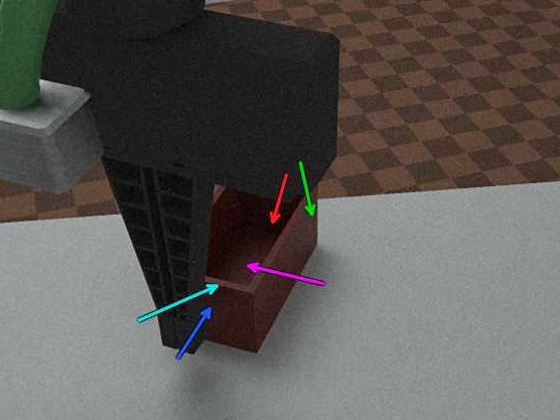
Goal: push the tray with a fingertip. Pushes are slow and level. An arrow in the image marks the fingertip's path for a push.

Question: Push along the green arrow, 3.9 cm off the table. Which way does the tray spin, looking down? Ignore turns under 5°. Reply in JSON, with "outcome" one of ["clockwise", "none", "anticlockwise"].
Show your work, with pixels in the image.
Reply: The push goes from (300, 162) to (311, 214).
In the image, it goes mostly down.
The center of mass is at (244, 260). Projected to the push's height, it's at (242, 231).
The push's line passes right of the center of mass.
Pushing down, right of the center of mass, turns it clockwise.
Answer: {"outcome": "clockwise"}
